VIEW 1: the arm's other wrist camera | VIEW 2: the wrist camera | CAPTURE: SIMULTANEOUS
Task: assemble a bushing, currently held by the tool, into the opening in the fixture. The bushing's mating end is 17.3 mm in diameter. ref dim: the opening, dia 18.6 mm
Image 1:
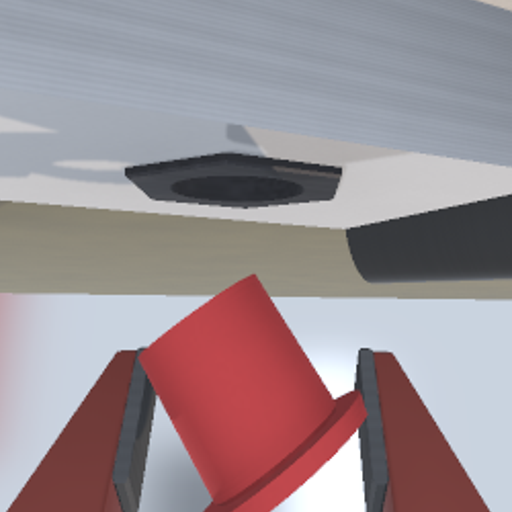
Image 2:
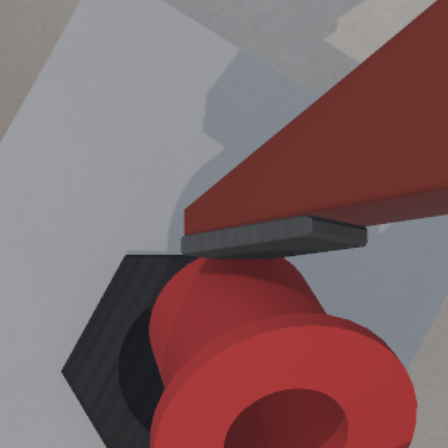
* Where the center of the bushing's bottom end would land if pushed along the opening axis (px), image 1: (205, 189)
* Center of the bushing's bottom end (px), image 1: (198, 315)
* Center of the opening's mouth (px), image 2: (194, 369)

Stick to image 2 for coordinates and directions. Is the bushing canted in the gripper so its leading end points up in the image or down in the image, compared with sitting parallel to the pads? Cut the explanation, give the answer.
Up

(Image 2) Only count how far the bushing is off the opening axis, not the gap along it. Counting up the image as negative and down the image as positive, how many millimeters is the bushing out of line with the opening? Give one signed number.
-4.5 mm

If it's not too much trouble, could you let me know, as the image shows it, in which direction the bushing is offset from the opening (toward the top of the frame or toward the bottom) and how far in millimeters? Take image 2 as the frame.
Toward the top of the frame, 4.5 mm
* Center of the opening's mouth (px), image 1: (237, 189)
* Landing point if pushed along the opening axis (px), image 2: (193, 332)
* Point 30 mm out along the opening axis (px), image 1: (230, 447)
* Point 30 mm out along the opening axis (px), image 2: (276, 361)
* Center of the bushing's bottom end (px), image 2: (231, 322)
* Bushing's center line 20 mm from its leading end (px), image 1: (288, 470)

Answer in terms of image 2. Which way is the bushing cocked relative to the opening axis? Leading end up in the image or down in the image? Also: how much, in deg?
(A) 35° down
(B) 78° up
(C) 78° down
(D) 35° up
D
